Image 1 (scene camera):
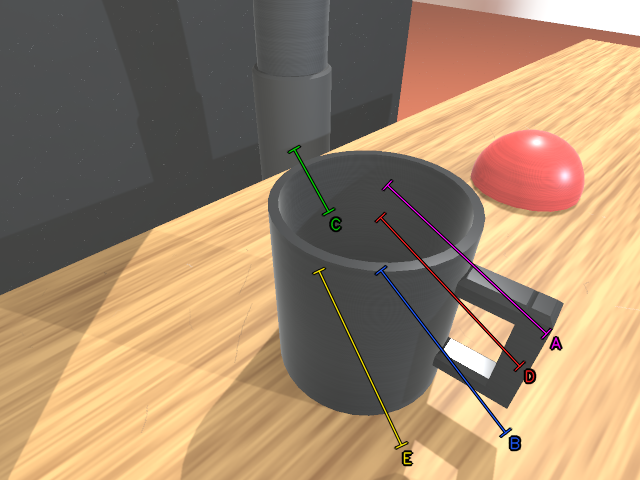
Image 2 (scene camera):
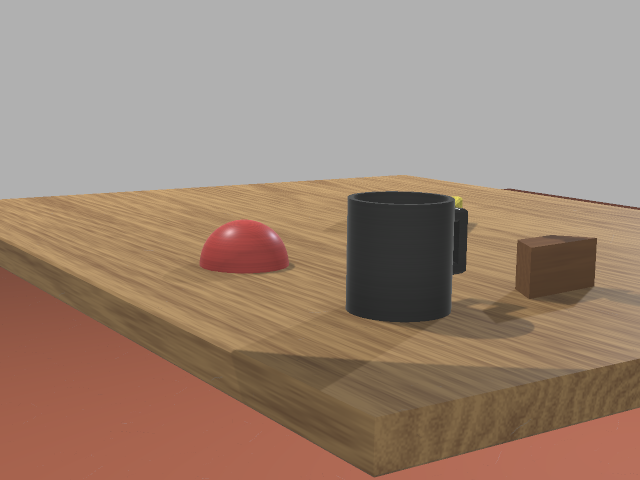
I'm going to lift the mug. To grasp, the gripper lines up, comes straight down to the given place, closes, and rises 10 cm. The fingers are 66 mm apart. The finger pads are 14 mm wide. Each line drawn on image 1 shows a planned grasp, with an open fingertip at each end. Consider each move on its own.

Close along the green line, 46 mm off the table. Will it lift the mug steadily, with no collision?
No.

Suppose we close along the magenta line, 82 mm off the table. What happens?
The fingers miss it, and close on air.

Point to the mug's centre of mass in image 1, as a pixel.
(377, 296)
